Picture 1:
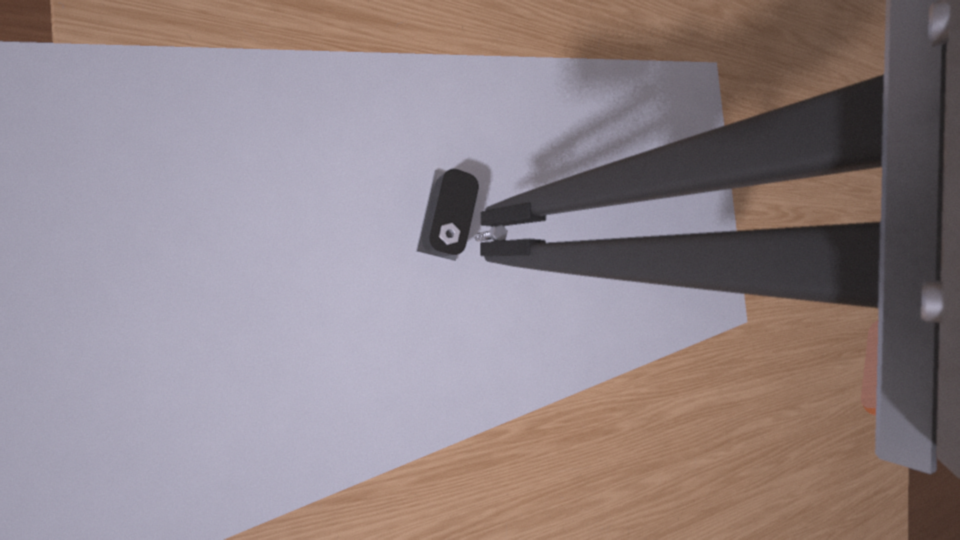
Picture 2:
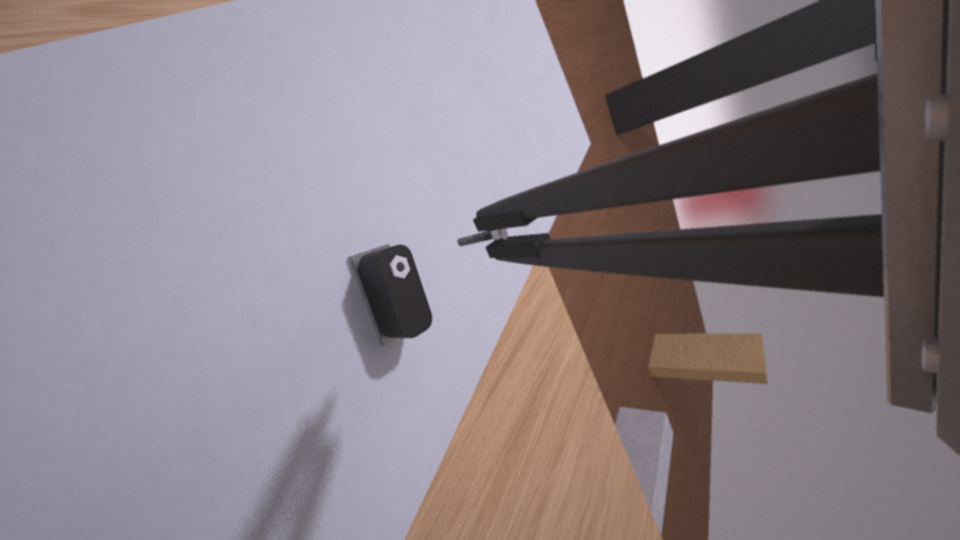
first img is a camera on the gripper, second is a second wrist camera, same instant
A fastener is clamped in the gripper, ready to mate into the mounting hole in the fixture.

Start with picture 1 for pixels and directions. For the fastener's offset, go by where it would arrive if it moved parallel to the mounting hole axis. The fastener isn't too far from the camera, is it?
No, it isn't.
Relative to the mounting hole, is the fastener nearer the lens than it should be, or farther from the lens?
Nearer
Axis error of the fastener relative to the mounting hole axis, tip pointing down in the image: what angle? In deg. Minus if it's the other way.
0
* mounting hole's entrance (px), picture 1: (450, 233)
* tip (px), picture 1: (477, 237)
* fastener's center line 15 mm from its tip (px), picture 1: (491, 234)
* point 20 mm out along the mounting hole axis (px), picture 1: (461, 230)
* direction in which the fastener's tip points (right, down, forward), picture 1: [-0.38, -0.01, 0.92]
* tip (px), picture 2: (459, 242)
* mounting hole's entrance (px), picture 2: (400, 267)
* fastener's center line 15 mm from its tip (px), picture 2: (486, 236)
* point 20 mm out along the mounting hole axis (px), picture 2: (426, 261)
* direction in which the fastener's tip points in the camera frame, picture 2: [-0.77, 0.12, 0.63]
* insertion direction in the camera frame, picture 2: [-0.77, 0.12, 0.63]
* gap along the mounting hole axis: 45.2 mm
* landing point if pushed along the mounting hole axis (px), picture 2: (396, 257)
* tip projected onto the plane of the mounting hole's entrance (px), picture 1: (448, 243)
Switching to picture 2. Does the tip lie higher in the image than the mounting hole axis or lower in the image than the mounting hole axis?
higher
